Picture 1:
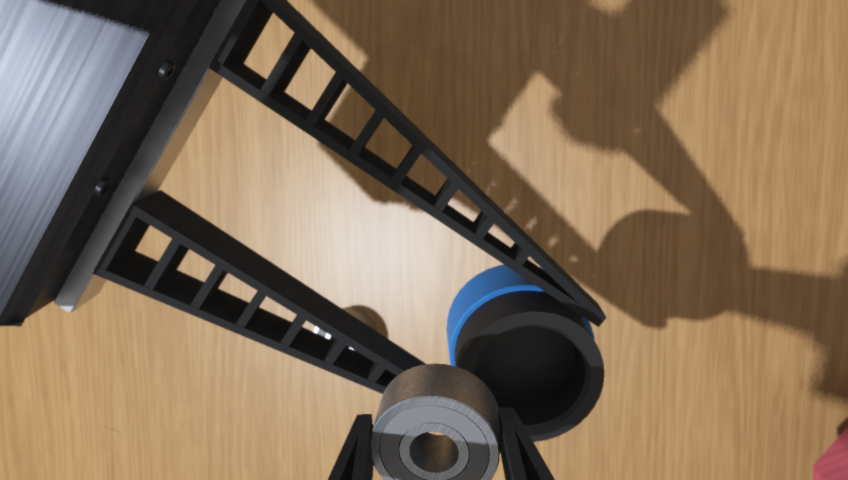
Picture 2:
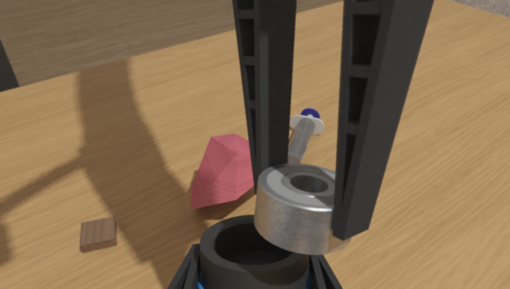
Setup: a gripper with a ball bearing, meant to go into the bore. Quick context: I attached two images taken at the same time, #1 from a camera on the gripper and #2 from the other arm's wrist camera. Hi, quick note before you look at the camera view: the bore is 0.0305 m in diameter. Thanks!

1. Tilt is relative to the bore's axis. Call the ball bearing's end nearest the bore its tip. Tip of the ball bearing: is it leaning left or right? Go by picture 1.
Right.

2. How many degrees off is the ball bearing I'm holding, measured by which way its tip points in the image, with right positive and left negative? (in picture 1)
7.0°
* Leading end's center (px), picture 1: (438, 416)
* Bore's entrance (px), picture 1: (530, 379)
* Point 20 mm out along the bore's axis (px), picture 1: (544, 420)
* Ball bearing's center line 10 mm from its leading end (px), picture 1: (435, 441)
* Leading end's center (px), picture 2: (302, 224)
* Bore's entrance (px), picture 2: (254, 239)
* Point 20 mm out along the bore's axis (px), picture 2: (254, 189)
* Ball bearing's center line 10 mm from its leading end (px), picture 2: (307, 195)
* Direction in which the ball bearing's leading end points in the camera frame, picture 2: [-0.10, 0.93, 0.35]
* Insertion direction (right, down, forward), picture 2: [0.01, 0.96, 0.28]
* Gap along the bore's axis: 17.3 mm
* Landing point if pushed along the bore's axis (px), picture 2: (301, 273)
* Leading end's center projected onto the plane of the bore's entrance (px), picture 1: (436, 380)

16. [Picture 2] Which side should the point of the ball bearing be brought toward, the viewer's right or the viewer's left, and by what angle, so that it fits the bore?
The viewer's right, 6.2°

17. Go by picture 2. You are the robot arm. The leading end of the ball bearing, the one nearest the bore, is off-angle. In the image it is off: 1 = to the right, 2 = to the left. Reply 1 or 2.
2
